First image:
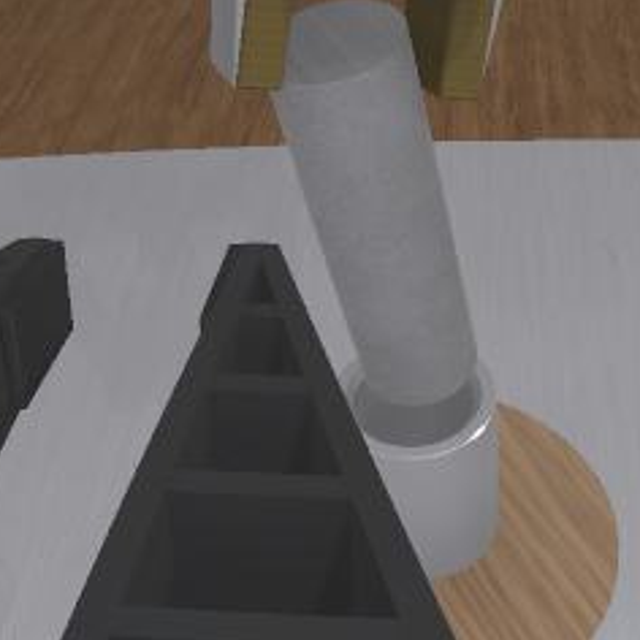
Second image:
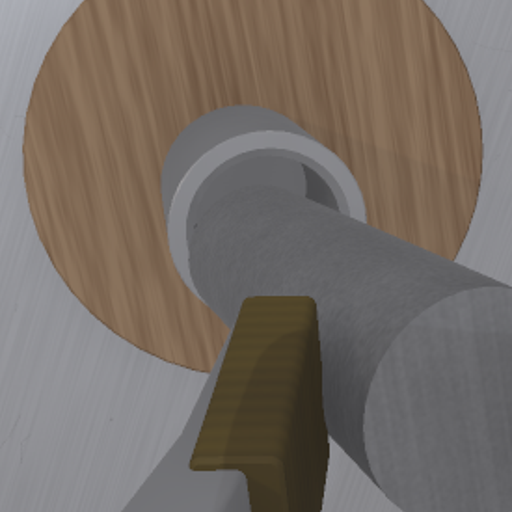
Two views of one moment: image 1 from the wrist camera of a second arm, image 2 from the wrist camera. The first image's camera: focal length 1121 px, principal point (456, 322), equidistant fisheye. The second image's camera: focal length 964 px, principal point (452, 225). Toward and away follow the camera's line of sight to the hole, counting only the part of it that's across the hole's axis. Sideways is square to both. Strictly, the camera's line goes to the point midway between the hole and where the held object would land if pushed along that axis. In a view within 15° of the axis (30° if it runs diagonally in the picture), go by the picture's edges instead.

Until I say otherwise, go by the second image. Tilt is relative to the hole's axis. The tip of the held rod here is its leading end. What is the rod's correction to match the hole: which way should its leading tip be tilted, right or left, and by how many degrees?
Right, 9 degrees
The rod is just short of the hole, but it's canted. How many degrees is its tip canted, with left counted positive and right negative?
+9°
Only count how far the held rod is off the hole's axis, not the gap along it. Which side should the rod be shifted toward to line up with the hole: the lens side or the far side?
the lens side
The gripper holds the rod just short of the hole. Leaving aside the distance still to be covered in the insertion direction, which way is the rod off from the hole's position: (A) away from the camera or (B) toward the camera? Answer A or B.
A
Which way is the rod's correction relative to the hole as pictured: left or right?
Right
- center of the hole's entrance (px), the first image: (413, 395)
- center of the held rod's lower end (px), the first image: (420, 359)
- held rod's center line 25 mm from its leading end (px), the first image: (402, 295)
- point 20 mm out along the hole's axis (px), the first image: (408, 340)
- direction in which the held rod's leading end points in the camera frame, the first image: [0.15, 0.66, 0.74]
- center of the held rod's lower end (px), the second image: (260, 255)
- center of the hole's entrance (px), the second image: (270, 229)
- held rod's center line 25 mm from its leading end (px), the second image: (294, 279)
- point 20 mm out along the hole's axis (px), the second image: (283, 251)
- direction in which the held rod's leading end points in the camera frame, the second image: [-0.44, -0.16, 0.88]
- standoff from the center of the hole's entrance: 0.9 cm
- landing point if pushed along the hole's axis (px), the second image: (255, 245)
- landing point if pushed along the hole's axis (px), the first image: (421, 383)
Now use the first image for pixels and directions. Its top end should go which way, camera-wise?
Away from the camera.
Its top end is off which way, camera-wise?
Toward the camera.
